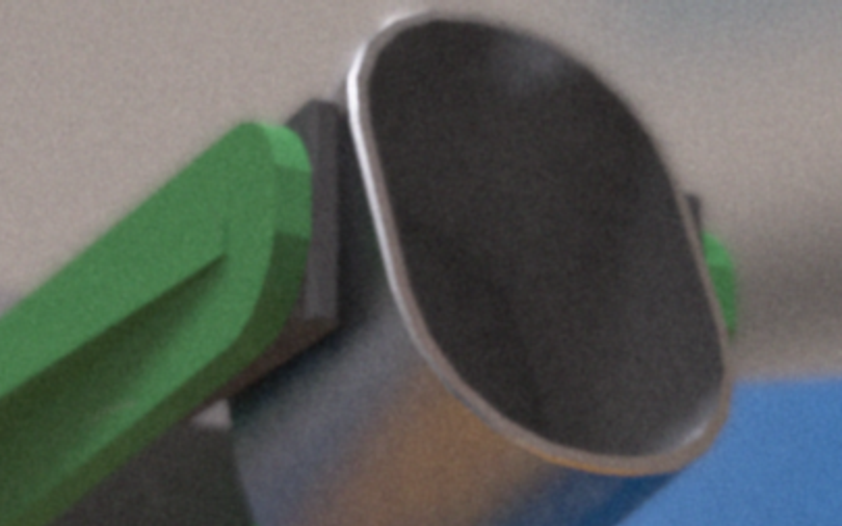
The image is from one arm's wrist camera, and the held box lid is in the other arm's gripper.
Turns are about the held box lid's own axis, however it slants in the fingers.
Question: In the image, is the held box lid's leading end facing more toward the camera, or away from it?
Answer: Toward
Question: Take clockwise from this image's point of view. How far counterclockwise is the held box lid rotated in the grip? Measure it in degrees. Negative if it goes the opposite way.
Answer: 4
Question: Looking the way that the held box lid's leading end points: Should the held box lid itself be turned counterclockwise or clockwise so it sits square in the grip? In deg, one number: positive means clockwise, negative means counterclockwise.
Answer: -4
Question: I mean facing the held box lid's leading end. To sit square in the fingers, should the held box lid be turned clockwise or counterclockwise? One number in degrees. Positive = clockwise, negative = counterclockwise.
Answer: 4
